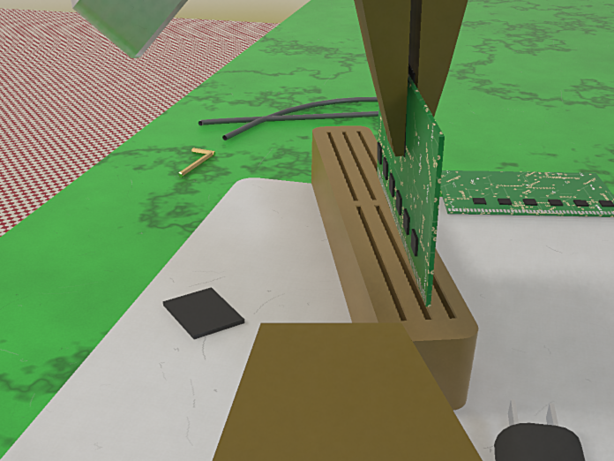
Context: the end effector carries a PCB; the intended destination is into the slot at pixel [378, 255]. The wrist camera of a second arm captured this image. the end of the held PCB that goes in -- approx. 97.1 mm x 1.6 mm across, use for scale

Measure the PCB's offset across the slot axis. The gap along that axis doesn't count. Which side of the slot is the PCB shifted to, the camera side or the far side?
The camera side, 9 mm.
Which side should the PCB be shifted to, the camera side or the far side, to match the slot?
The far side, 9 mm.
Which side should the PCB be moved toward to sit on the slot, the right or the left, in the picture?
left
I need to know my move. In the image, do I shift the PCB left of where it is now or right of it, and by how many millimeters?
Left of it, 8 mm
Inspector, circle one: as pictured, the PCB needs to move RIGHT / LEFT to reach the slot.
Left
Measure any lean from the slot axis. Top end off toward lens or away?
toward
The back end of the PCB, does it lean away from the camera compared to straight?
No
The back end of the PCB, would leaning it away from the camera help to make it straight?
Yes
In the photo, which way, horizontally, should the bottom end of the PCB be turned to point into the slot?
Left
